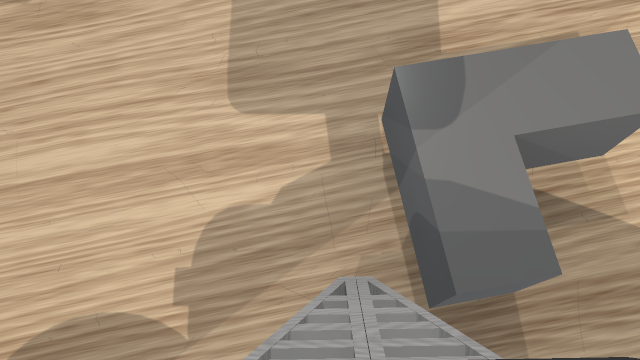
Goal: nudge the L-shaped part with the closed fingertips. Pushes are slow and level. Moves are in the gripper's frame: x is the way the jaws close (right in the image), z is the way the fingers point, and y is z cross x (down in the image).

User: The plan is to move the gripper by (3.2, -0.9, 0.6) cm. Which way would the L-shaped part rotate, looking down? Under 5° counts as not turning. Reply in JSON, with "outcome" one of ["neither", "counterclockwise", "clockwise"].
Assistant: {"outcome": "counterclockwise"}

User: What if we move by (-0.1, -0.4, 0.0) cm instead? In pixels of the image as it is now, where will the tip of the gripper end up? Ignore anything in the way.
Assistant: (353, 275)

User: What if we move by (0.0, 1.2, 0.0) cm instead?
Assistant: (355, 324)

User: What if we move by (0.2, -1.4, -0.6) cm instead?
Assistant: (363, 251)

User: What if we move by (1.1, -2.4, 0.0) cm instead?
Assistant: (395, 208)
